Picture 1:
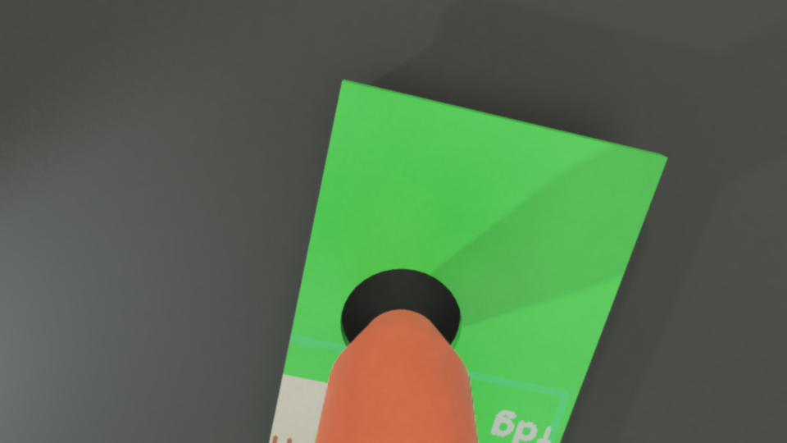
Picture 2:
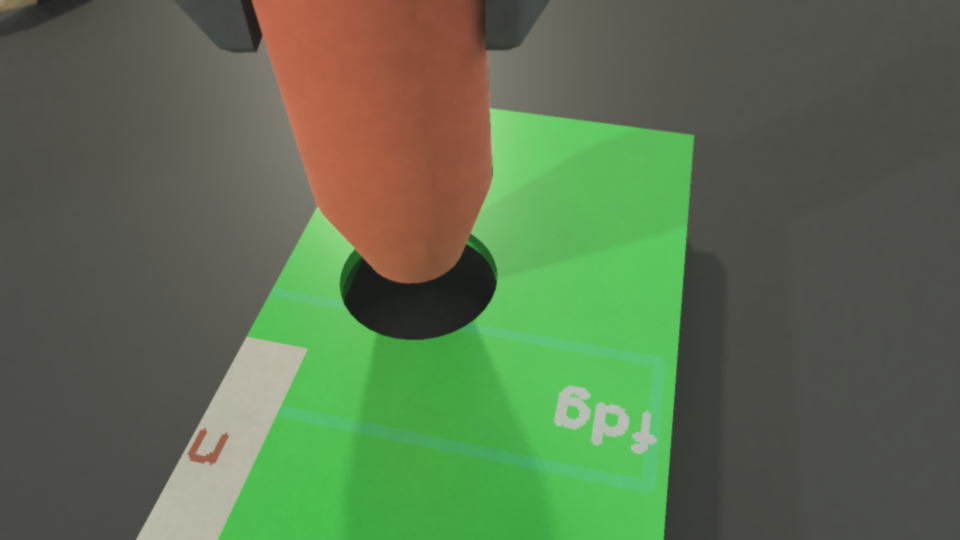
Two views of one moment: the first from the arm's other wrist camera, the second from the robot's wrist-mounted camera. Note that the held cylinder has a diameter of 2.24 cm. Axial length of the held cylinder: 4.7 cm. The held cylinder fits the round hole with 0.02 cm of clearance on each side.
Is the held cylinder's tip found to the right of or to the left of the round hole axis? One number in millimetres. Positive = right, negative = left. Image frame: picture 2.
0.0
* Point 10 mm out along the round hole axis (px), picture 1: (401,352)
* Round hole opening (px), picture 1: (401,324)
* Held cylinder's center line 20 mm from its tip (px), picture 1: (398,418)
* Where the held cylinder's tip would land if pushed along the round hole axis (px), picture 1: (400,324)
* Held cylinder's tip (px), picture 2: (415,244)
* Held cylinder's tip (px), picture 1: (401,343)
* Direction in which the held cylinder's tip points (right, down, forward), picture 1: [0.04, -0.37, 0.93]
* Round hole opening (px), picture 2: (418,276)
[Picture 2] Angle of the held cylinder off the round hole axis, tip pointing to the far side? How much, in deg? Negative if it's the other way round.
3
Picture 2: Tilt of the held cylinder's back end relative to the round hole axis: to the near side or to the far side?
Near side
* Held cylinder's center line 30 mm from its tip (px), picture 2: (382,61)
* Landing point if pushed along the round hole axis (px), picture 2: (418,276)
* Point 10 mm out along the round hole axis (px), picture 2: (413,227)
